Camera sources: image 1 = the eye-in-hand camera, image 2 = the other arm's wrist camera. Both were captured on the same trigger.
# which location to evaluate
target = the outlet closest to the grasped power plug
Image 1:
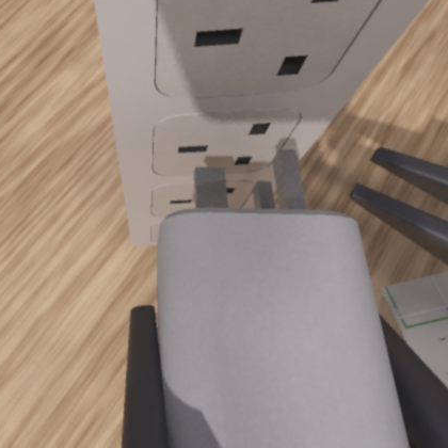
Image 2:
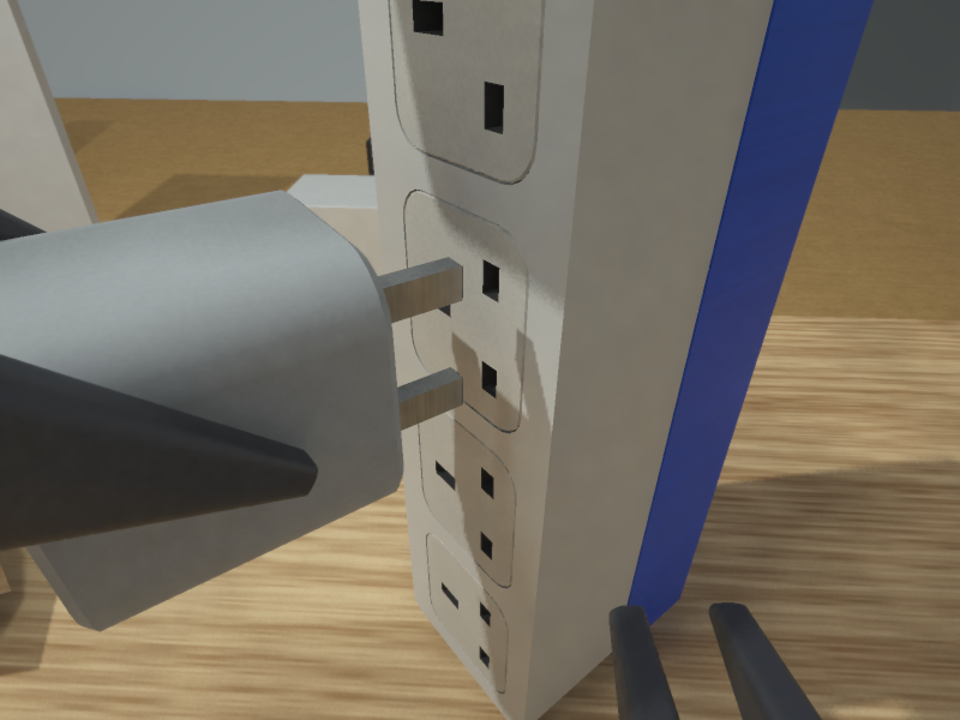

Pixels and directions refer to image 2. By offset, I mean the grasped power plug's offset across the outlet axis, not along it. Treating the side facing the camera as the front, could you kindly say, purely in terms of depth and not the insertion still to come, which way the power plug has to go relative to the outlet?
Toward the back
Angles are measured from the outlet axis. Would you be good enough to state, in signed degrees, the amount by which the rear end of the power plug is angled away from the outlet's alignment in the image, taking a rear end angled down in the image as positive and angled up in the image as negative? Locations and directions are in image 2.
-2°
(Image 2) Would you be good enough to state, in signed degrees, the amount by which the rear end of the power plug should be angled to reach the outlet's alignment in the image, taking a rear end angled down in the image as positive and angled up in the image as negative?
+2°
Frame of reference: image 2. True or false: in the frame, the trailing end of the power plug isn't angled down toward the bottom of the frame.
True
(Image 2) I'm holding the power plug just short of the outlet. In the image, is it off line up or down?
up
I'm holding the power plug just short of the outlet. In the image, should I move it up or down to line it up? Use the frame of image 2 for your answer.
down
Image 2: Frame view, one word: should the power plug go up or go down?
down
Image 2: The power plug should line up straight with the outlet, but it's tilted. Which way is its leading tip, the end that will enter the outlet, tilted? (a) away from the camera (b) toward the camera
b
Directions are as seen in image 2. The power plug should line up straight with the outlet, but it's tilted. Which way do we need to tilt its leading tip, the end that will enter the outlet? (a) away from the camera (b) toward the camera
a
